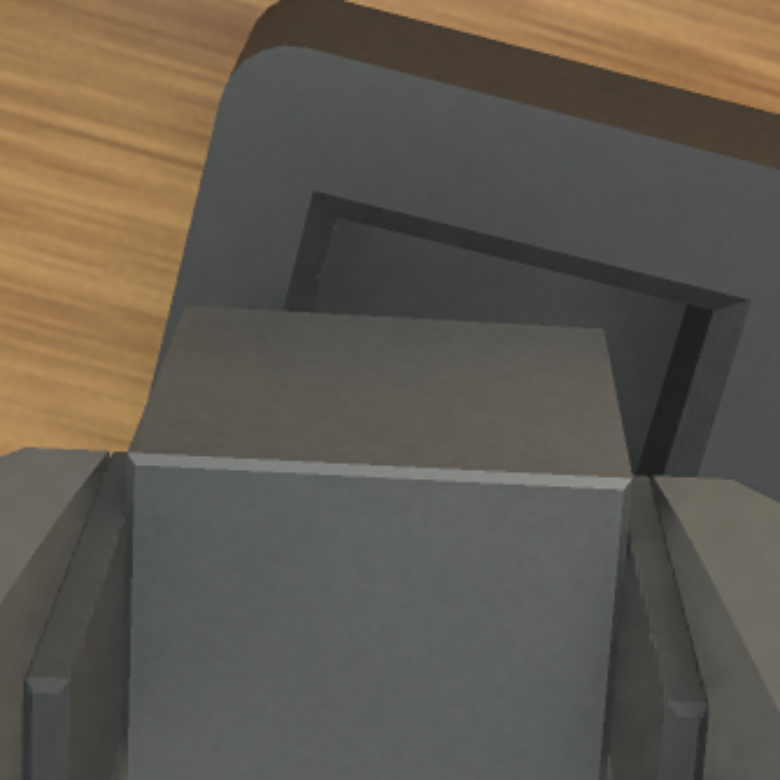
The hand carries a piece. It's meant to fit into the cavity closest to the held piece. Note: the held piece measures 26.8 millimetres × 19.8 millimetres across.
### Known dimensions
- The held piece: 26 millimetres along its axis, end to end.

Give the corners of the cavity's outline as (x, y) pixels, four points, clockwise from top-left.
x=334, y=224, x=716, y=319, x=636, y=581, x=264, y=495
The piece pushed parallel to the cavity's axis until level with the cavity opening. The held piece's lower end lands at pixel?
x=392, y=392
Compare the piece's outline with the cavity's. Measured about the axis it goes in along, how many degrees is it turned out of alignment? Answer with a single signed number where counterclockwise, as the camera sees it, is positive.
+11 degrees
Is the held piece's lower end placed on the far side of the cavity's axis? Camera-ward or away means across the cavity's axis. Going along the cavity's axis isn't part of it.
No
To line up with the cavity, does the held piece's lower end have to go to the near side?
No
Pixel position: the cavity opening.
x=489, y=407
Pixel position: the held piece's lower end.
x=388, y=458
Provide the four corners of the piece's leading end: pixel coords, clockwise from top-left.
x=194, y=310, x=595, y=333, x=573, y=598, x=185, y=580
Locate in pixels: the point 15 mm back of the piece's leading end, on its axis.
x=379, y=554
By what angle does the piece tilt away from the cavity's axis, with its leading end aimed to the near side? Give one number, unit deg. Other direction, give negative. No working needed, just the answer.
0
